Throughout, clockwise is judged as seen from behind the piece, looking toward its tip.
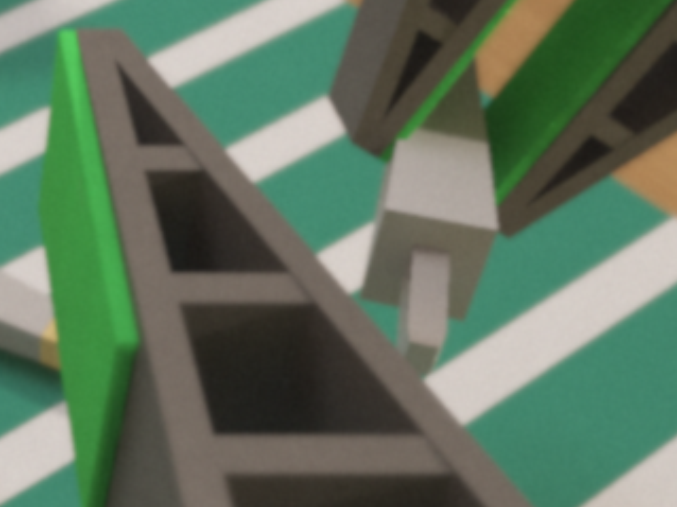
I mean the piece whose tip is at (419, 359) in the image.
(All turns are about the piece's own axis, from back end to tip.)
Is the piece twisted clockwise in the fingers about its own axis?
yes
